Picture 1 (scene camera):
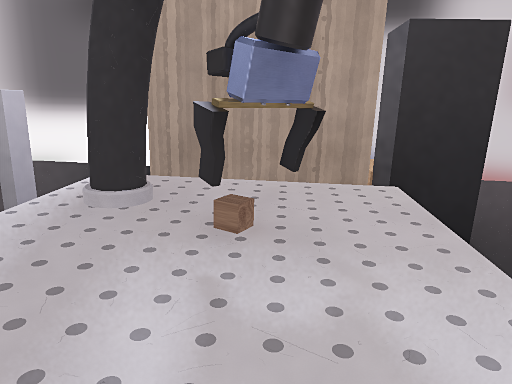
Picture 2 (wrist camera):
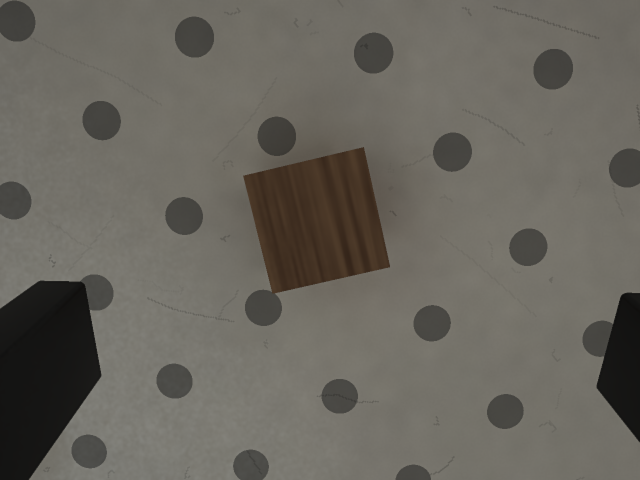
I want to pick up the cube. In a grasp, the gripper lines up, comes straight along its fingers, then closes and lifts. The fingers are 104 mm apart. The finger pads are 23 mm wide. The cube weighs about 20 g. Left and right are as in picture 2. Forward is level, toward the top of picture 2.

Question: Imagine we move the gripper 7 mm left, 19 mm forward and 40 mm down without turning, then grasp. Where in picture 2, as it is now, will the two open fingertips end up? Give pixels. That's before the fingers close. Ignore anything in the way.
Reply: (133, 221) and (505, 228)

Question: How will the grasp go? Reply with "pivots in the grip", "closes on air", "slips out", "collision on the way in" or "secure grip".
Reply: secure grip
